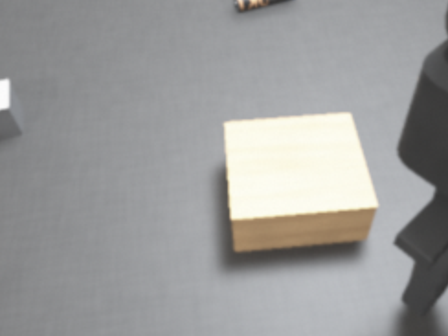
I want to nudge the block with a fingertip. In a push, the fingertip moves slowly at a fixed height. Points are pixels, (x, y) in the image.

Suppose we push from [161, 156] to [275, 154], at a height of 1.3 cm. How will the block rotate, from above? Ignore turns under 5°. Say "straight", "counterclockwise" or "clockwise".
clockwise
